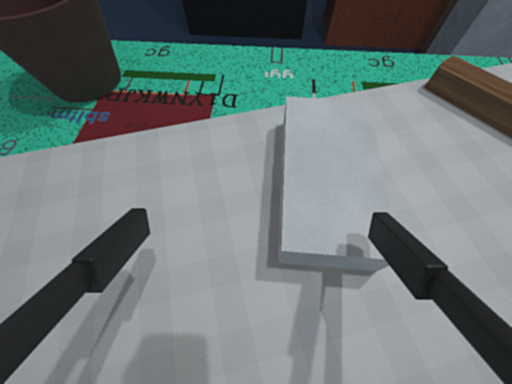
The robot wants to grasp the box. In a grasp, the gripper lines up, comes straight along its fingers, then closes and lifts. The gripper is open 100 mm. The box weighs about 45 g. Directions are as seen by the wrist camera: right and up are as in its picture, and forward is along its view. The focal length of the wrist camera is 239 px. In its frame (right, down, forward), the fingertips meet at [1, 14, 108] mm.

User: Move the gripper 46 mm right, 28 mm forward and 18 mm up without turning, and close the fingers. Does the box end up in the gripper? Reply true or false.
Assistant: true

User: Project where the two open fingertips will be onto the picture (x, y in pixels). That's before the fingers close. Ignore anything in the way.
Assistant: [251, 184] and [427, 187]

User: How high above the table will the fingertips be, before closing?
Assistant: 27 mm
